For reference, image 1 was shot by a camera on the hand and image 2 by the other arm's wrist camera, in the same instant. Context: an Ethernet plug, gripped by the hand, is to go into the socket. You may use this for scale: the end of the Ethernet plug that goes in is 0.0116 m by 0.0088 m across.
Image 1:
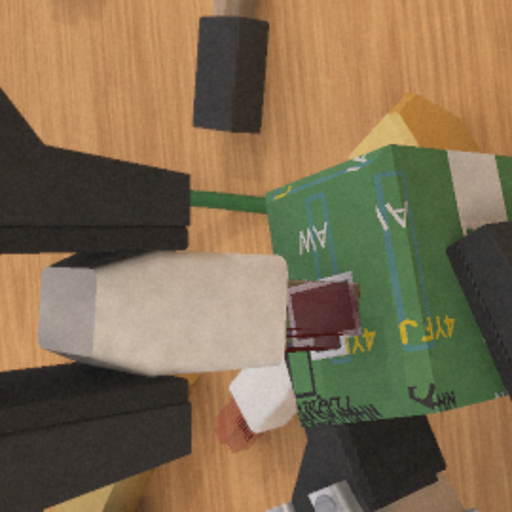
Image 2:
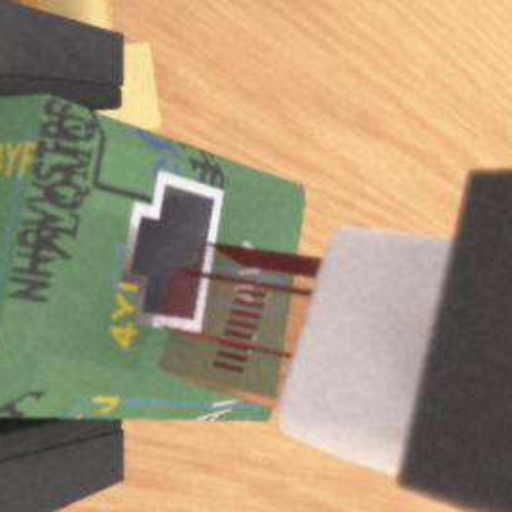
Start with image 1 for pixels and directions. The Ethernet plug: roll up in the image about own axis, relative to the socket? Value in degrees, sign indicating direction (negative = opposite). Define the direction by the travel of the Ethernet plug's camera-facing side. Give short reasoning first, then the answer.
Across its tip, its midline runs from x=327, y=339 to x=329, y=273
Matched to the socket, that would run from x=332, y=339 to x=324, y=273
So it's rolled about 13° down in the image
Answer: -13
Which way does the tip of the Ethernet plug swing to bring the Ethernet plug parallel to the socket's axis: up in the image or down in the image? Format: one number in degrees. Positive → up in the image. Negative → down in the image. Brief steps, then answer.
Tip at x=328, y=306
30 mm back along its center line: x=139, y=308
If it were straight, that would be at x=136, y=324
The difference has a component of 14.7 px up in the image
At about 9.19 px/mm, that's 14.7 / 9.19 = 1.6 mm
Its rear end leans asin(1.6 / 30) = 3° that way, so its tip points down in the image
Answer: +3
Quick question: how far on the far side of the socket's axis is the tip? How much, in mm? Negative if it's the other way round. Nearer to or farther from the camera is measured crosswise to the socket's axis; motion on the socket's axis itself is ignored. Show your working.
Image 1: tip at x=328, y=306, socket at x=322, y=310
Image 2: tip at x=200, y=314, socket at x=179, y=253
Let g be the gap along the axis, d the offset away from image 1's camera, and s the offset downward in image 1
s ≈ -0.5 mm
In image 1 it looks -0.9 mm out along the axis: 0.71 g + 0.71 d = -0.9
In image 2 it looks 5.2 mm across the axis (down is positive): -0.98 d - 0.17 s = 5.2
Solving: g = 4.0 mm, d = -5.2 mm
Answer: -5.2
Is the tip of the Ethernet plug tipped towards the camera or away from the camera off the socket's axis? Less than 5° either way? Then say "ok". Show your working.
If it were straight, the Ethernet plug would be seen about 45° from end-on
It's seen about 43° from end-on
Its rear end leans 45 - 43 = 2° towards the camera, so its tip points away from the camera
Answer: ok
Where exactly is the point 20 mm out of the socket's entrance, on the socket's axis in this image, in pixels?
x=209, y=321
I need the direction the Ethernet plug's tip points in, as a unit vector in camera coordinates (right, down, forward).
[0.68, 0.07, 0.73]
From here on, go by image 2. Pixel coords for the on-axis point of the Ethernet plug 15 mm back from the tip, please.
x=341, y=344
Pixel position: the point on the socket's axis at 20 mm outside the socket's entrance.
x=358, y=272
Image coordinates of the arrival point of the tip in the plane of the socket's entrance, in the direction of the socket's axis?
x=170, y=309
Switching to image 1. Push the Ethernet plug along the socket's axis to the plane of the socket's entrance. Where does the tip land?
x=348, y=304
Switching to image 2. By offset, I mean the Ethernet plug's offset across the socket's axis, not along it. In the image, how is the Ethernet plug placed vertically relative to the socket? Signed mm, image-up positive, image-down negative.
-5.2 mm
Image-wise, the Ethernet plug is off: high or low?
Low
